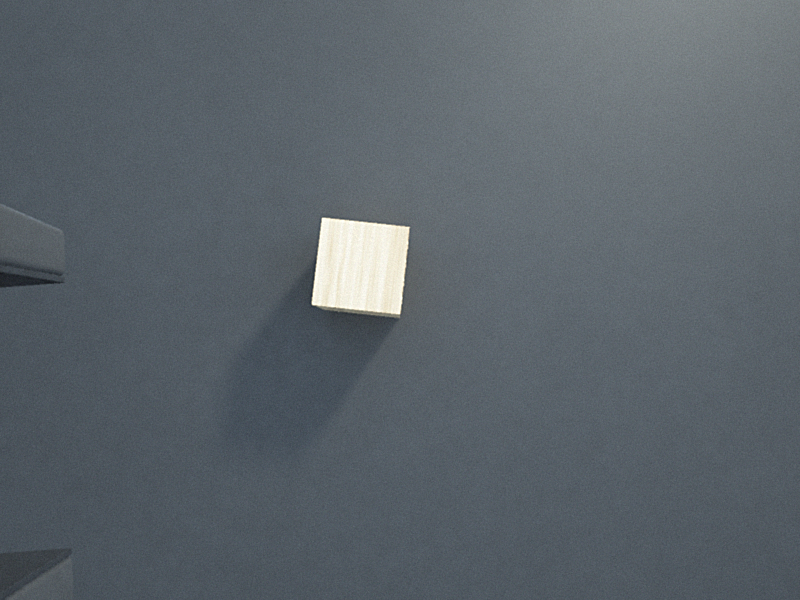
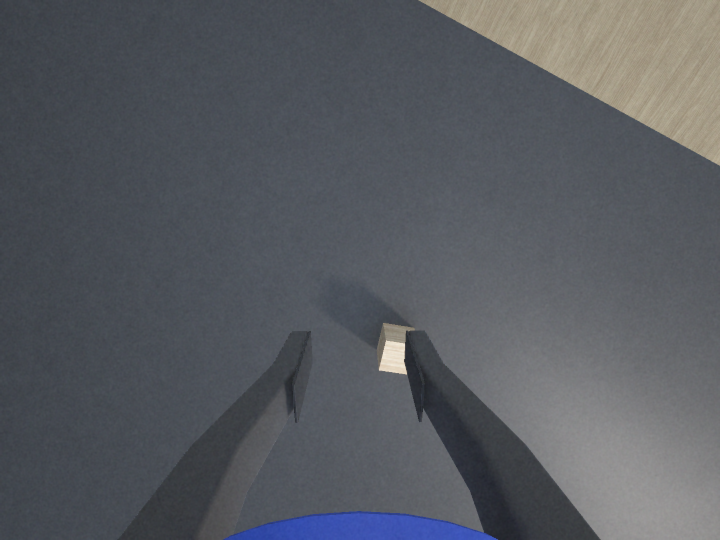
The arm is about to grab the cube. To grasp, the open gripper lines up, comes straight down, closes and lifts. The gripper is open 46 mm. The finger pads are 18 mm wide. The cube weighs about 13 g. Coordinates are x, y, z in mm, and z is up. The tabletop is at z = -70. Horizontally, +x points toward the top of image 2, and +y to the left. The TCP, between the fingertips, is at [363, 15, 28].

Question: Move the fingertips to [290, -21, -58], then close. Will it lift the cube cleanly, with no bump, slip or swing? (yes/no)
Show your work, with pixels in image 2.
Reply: Open fingertips: [373, 362] and [426, 362]
Their height above the table: 12 mm
Way in: clear.
The fingers overlap it by 16 mm from their tips.
Width at the pads: 28 mm
Once gripped, the pads press on it head-on.
Weight: about 13 g
Center of mass: [397, 348], 12 mm horizontally from the middle of where it's gripped
The pads can hold that.
Answer: yes
